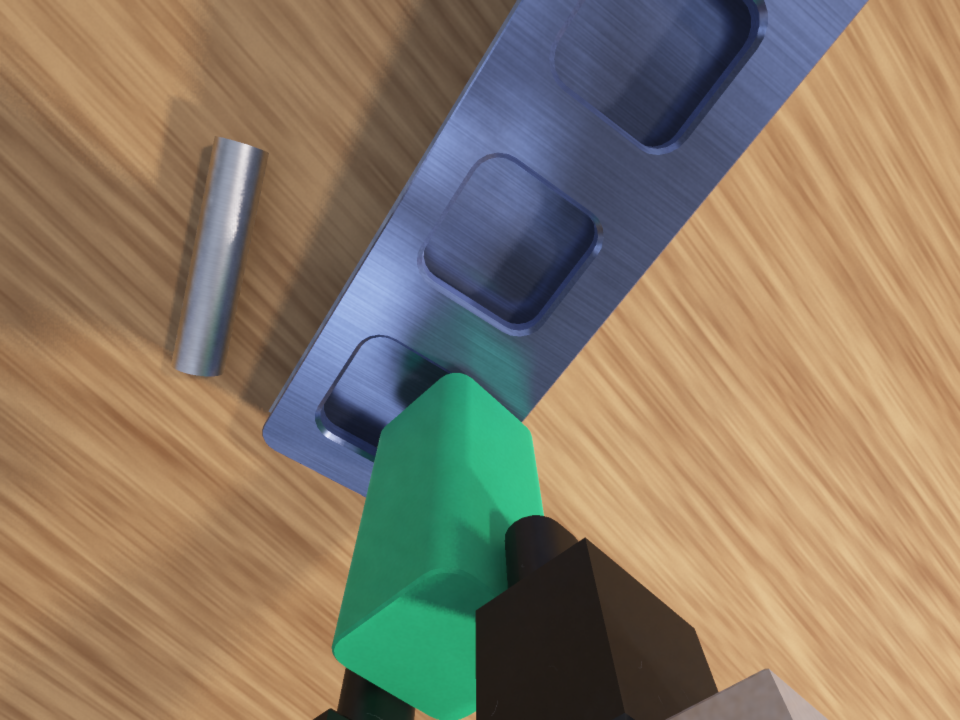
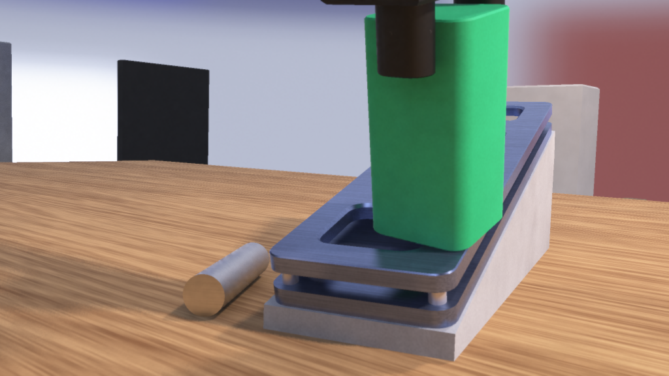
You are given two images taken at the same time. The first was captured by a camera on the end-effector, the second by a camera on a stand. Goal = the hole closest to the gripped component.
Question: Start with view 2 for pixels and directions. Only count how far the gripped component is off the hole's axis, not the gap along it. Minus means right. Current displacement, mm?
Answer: -17.2 mm

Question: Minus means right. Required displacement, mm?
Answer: 17.2 mm

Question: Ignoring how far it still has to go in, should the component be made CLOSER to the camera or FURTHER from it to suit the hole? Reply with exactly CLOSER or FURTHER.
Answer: FURTHER

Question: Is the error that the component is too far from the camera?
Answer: No

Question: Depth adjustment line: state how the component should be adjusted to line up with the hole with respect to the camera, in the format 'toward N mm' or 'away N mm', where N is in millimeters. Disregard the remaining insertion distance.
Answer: away 3.3 mm

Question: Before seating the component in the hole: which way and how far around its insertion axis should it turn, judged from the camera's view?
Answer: counterclockwise 12°

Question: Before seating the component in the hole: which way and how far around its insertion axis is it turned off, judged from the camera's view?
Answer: clockwise 12°

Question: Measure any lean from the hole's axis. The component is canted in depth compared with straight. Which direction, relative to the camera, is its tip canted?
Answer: Away from the camera
